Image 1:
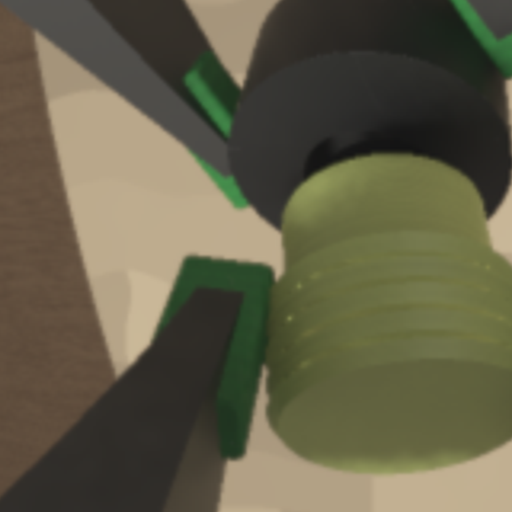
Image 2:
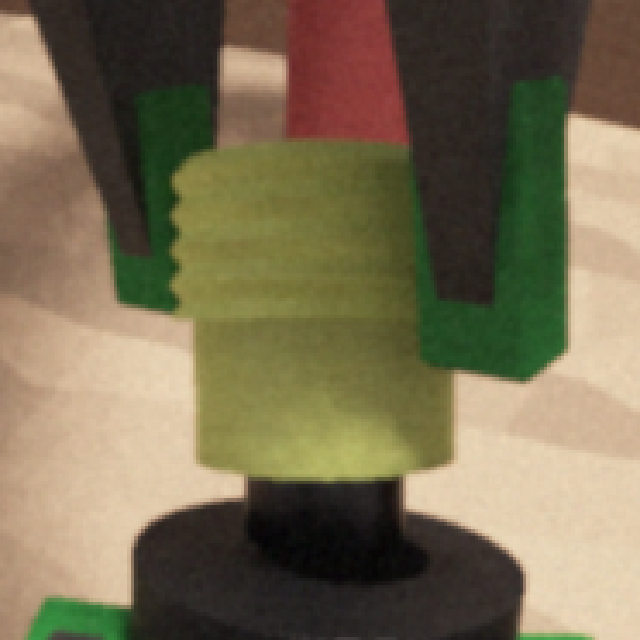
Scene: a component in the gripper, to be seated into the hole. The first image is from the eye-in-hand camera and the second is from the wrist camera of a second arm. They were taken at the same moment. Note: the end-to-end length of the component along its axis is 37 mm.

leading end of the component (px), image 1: (378, 178)
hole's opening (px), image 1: (365, 177)
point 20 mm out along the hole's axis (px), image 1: (355, 293)
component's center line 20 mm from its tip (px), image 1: (393, 300)
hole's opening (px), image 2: (345, 552)
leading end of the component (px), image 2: (325, 538)
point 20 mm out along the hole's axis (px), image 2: (363, 353)
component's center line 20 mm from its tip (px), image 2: (324, 336)
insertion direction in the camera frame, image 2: [-0.09, 0.99, 0.08]
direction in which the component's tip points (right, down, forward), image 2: [0.00, 1.00, -0.03]
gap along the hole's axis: 1.2 mm
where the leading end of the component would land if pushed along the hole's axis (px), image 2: (324, 550)
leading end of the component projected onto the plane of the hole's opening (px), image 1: (378, 172)

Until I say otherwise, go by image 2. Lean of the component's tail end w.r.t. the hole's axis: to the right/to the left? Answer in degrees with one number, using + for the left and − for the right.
5

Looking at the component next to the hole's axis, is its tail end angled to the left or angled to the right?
left

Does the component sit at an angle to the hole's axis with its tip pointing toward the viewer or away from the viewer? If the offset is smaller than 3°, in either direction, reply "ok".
toward

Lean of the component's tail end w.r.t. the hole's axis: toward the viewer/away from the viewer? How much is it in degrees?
6° away

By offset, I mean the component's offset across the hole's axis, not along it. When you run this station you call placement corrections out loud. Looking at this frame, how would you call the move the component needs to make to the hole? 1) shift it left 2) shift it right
2

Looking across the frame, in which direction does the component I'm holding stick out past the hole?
To the left.
